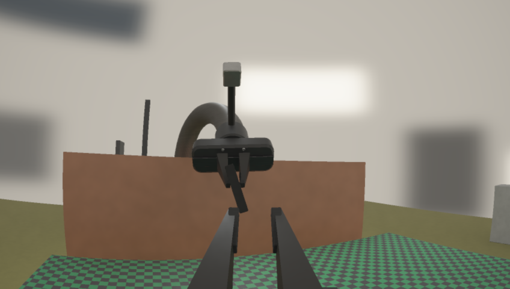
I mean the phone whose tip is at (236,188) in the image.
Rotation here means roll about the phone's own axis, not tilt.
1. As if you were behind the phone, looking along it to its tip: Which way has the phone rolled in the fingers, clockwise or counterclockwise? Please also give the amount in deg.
Clockwise, 16°
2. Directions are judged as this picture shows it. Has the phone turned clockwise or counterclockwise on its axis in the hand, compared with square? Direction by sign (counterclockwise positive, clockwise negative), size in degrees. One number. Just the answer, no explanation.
16
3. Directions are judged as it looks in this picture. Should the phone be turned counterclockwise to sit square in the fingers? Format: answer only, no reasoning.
No
